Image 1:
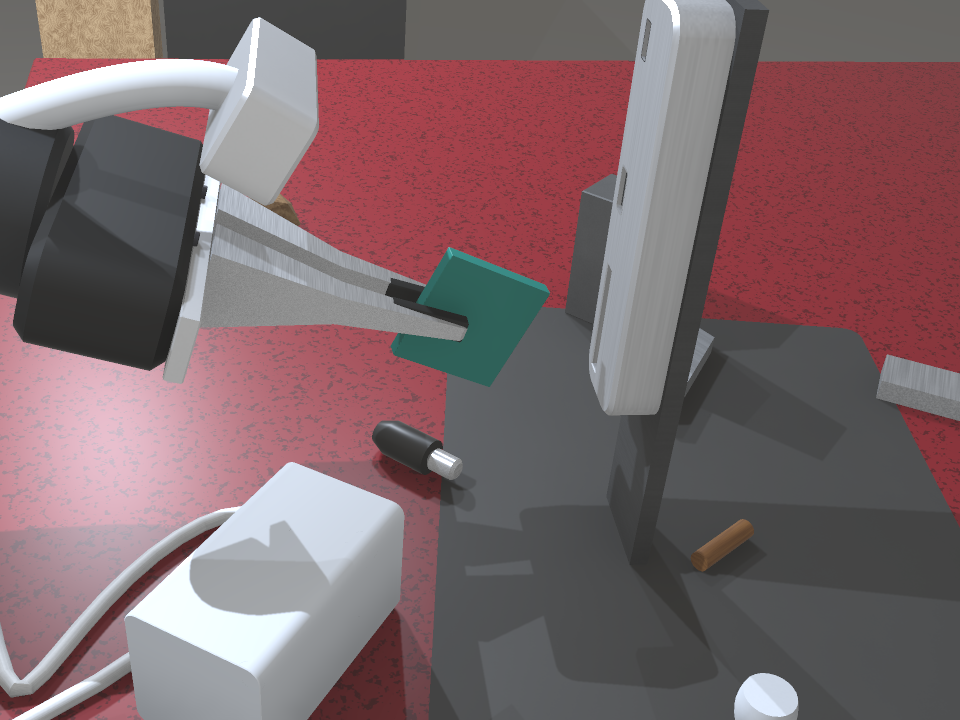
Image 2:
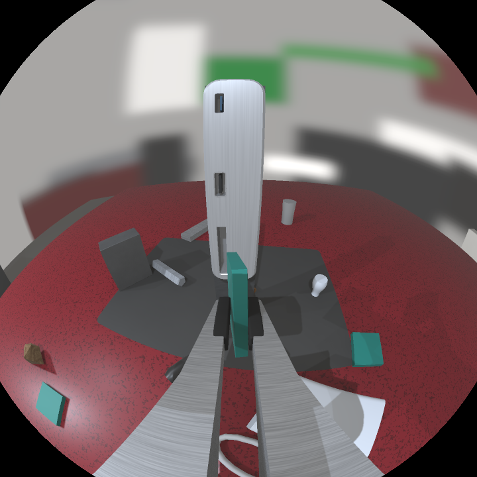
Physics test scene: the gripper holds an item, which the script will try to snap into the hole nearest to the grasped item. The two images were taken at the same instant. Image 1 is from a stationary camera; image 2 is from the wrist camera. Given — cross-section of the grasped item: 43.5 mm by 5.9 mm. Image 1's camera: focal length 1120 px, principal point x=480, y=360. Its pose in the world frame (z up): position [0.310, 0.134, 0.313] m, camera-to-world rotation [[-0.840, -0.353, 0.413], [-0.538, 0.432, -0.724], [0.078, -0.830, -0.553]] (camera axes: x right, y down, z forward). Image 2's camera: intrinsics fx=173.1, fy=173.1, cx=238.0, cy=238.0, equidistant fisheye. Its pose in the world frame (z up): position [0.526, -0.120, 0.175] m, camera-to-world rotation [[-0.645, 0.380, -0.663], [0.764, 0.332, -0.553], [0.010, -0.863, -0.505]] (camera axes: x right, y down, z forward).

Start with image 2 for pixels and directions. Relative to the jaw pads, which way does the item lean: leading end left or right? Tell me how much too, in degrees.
7° left
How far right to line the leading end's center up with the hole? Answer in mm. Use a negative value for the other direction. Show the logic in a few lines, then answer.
Leading end at x=232, y=286, hole at x=222, y=252
Gap along the axis ≈ 32.9 mm
Pushed straight in, it lands at x=233, y=255
Its miss has a component of 11.4 px right
Scale that way ≈ 1.29 px/mm
Offset = 11.4 / 1.29 = 8.8 mm
Final answer: -8.8
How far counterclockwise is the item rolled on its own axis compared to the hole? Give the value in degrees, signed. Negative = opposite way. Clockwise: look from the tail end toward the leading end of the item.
1
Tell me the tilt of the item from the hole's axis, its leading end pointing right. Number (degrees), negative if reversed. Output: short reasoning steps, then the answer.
Leading end at x=232, y=286
30 mm back along its center line: x=237, y=308
If it were straight, that would be at x=231, y=327
The difference has a component of 4.3 px right
At about 2.06 px/mm, that's 4.3 / 2.06 = 2.1 mm
Its tail end leans asin(2.1 / 30) = 4° that way, so its leading end points left
Final answer: -4
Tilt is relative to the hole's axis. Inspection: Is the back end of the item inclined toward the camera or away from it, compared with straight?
The back end is inclined 26° toward the camera.
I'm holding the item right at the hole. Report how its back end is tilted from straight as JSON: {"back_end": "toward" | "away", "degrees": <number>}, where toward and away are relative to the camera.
{"back_end": "toward", "degrees": 26}
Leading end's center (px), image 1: x=517, y=337
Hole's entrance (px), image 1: x=601, y=318
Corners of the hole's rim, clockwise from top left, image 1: x=607, y=263, x=611, y=271, x=595, y=372, x=591, y=362
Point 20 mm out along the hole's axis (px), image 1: x=548, y=319
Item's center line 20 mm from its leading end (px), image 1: x=471, y=320
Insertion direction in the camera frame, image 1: [0.99, -0.01, 0.15]
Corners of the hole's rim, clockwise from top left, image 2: x=216, y=227, x=225, y=227, x=227, y=274, x=219, y=274
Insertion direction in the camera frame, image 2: [0.00, -0.50, 0.86]
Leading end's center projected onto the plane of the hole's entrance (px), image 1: x=605, y=336
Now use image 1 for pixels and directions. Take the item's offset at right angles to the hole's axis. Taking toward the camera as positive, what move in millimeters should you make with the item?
-6.1 mm
